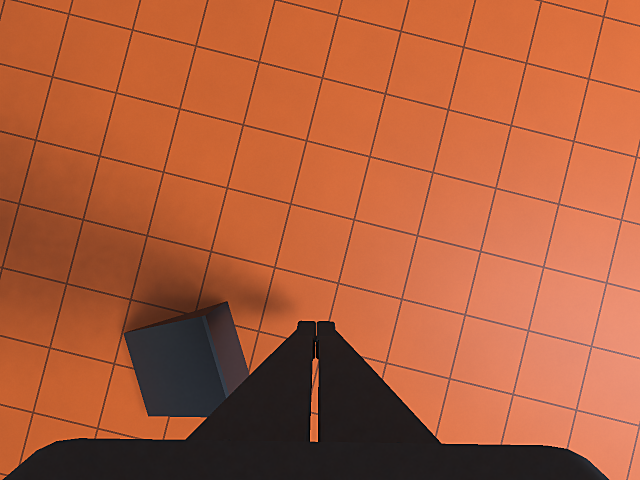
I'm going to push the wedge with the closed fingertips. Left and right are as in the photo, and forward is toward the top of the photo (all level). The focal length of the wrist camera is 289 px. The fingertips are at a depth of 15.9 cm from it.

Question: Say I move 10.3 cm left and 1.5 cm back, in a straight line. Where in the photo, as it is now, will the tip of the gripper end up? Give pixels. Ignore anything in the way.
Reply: (127, 357)

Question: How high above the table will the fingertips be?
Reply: 2.5 cm

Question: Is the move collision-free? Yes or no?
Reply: No
